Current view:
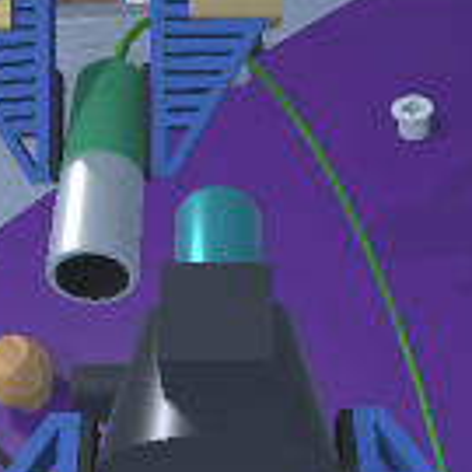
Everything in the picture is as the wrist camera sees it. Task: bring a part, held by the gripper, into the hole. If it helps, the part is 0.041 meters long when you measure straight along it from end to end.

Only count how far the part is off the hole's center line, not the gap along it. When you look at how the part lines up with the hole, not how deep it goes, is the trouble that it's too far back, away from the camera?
No
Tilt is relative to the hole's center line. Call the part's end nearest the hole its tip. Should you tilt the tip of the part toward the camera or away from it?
away
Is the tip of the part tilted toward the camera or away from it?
toward
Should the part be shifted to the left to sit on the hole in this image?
Yes
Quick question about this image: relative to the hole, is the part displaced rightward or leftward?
It's displaced rightward.
